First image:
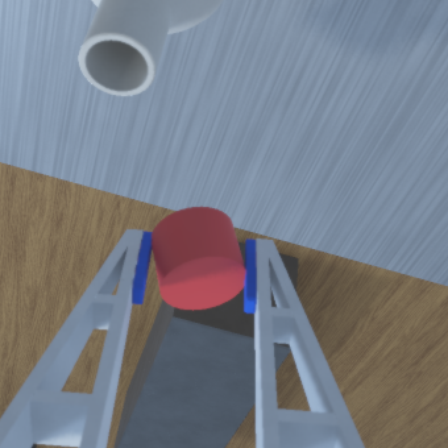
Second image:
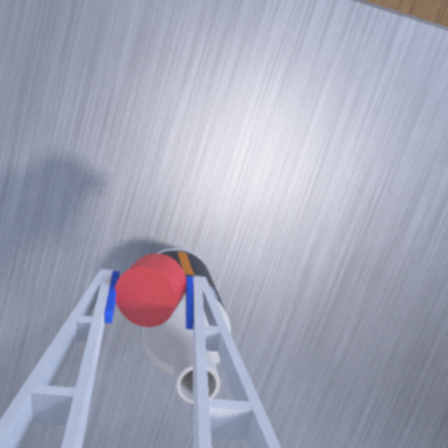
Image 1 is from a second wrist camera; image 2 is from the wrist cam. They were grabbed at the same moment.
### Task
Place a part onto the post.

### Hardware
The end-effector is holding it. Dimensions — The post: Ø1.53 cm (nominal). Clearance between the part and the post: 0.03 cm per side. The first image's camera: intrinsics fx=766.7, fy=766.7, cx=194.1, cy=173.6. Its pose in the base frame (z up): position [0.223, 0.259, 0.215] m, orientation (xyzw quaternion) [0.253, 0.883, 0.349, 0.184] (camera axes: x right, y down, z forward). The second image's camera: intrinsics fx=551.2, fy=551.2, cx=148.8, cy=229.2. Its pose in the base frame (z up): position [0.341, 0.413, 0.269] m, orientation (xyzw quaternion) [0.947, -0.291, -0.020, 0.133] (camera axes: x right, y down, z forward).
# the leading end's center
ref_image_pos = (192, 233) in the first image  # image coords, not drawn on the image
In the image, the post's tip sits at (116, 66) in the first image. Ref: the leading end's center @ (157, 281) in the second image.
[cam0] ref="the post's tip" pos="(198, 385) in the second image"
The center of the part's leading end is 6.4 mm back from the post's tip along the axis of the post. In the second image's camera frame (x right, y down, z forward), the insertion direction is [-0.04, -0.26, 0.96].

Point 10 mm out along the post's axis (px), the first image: (104, 99)
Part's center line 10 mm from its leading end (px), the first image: (200, 269)
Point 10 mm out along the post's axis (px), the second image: (202, 401)
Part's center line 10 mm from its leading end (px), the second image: (148, 292)
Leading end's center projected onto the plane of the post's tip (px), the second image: (156, 274)
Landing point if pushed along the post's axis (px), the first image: (196, 212)
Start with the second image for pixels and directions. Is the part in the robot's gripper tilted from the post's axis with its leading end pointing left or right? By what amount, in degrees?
18° right
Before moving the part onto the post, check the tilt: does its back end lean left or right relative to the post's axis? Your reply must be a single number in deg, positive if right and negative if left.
-18
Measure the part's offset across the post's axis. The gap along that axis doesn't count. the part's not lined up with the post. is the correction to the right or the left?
to the right
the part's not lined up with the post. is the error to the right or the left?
to the left
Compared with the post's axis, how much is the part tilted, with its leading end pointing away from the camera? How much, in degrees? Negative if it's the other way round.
5
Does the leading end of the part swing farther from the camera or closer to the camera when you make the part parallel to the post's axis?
Closer
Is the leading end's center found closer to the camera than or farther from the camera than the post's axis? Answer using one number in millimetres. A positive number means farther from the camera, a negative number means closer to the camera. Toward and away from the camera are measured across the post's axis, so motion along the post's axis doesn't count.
-43
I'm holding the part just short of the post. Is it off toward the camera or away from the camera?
It's off toward the camera.
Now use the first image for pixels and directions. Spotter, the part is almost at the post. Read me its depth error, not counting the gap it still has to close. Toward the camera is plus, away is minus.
-36 mm
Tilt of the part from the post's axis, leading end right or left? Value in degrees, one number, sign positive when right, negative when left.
-18
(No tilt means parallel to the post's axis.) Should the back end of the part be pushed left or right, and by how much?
Left, 18°
